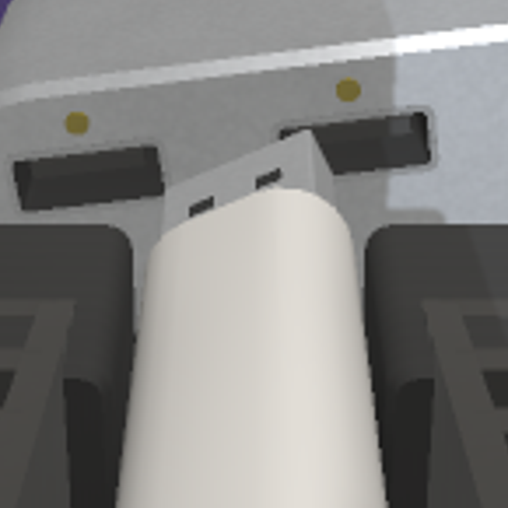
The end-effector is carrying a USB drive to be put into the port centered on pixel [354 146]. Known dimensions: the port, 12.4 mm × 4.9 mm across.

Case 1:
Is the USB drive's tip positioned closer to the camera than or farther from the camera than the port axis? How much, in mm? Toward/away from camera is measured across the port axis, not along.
3 mm closer
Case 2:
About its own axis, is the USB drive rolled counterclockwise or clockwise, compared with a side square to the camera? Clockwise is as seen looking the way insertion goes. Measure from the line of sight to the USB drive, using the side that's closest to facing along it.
Counterclockwise
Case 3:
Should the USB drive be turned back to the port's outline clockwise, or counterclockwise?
clockwise
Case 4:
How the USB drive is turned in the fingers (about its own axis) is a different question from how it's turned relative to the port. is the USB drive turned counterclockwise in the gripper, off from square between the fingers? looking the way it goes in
yes
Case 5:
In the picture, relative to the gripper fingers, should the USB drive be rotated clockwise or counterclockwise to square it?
It should be rotated clockwise.
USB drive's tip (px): (248, 182)
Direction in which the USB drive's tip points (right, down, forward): [0.00, -0.43, 0.90]
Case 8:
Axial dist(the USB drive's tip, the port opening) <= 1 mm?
No
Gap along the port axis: 12 mm
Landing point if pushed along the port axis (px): (248, 117)
